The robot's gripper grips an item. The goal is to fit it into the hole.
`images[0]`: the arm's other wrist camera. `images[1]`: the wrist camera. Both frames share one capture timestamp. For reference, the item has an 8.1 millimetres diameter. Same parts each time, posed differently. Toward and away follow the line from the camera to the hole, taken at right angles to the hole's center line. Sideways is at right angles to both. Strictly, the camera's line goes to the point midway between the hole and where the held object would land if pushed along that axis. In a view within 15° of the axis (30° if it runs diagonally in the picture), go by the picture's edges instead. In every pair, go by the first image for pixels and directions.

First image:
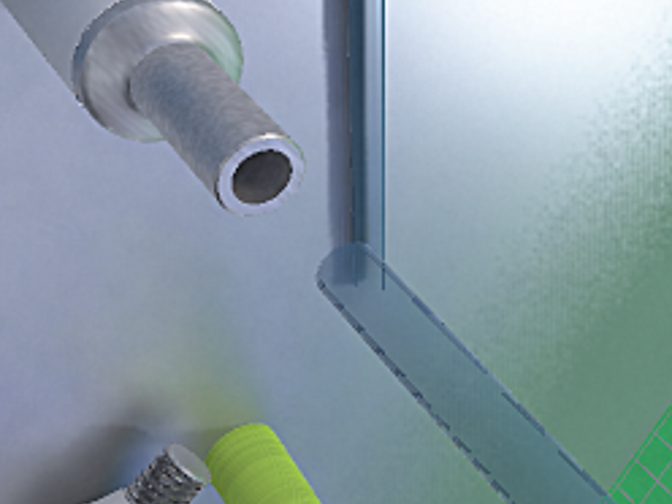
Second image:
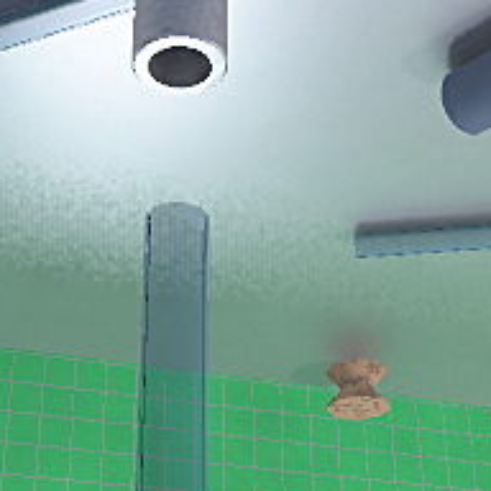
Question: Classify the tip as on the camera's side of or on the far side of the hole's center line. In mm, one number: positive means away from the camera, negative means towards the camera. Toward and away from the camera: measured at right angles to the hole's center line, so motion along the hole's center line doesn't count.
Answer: 0.0
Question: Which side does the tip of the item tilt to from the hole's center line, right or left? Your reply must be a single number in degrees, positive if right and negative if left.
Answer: 0
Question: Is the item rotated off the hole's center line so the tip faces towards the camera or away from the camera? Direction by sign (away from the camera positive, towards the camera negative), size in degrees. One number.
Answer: 0

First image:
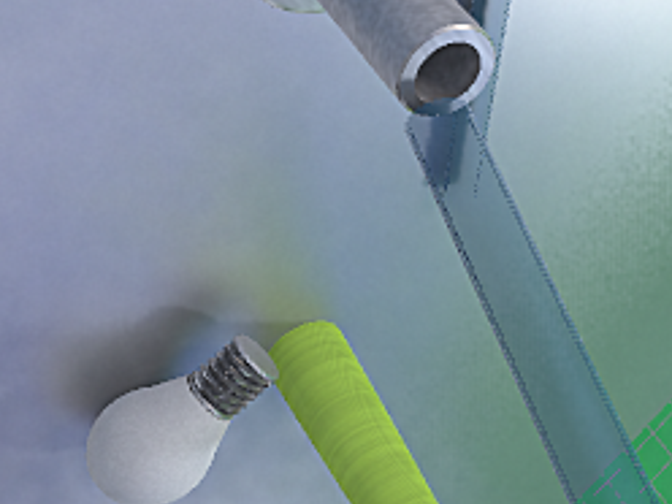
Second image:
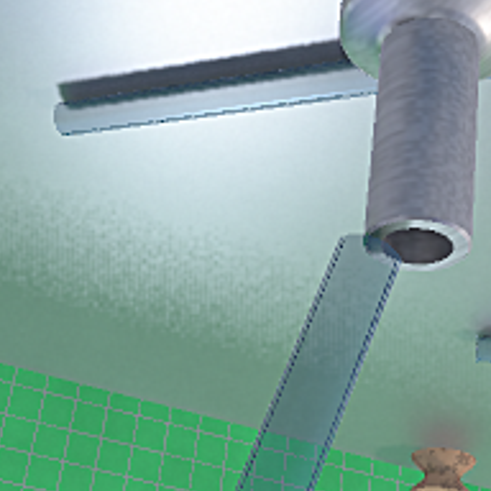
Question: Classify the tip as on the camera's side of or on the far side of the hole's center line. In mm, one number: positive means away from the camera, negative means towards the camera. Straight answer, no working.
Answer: 3.4
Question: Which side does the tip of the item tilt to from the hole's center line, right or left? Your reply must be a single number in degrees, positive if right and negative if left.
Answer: 12
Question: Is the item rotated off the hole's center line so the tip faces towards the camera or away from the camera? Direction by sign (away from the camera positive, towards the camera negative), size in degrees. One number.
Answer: -7

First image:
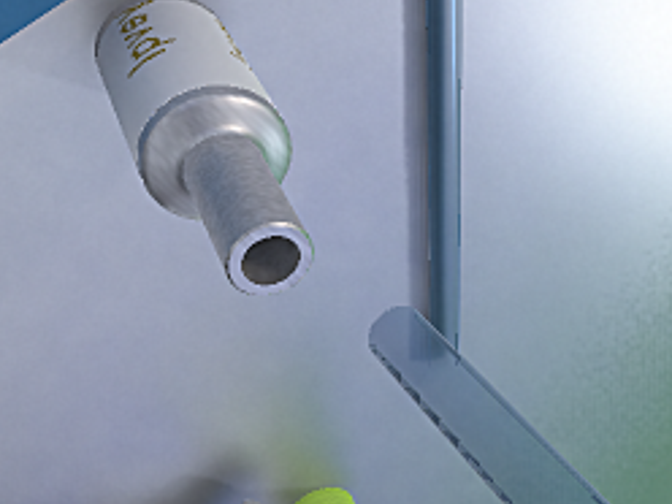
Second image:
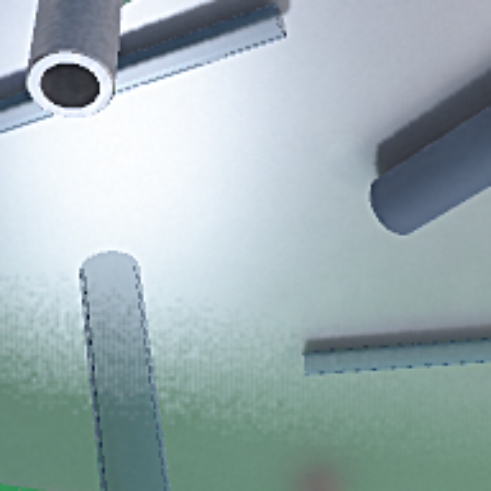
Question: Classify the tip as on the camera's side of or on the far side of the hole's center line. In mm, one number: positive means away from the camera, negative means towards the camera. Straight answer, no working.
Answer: -0.2
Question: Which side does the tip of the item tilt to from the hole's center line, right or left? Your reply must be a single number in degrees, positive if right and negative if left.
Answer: -6
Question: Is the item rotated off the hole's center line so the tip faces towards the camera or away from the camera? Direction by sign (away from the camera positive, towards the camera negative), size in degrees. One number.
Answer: 6

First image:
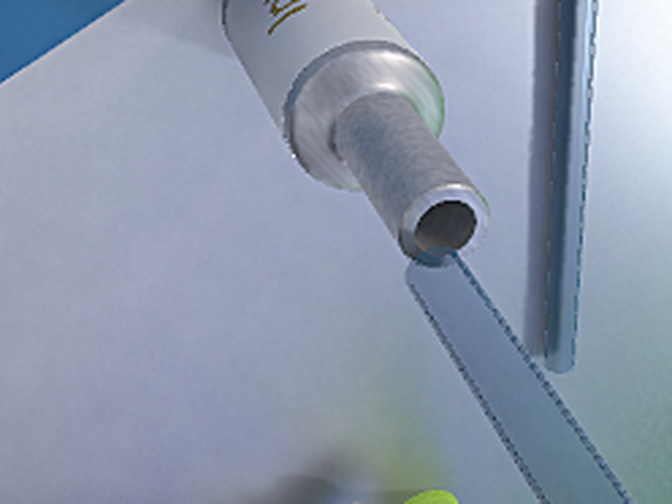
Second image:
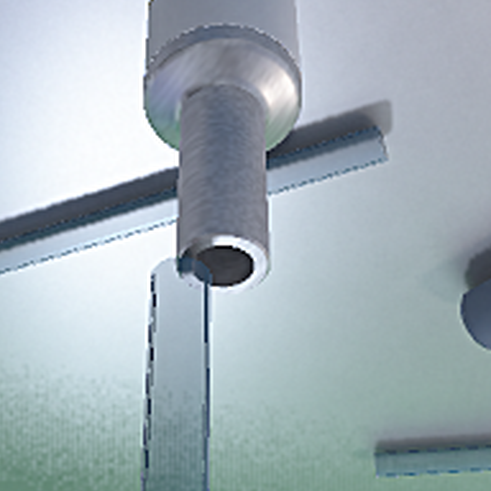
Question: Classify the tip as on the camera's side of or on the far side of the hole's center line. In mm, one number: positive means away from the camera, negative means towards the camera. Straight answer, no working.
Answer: 3.5
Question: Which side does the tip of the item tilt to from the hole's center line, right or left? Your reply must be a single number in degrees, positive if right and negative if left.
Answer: 0
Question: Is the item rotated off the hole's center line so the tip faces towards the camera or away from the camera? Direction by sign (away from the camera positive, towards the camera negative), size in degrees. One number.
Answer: 0
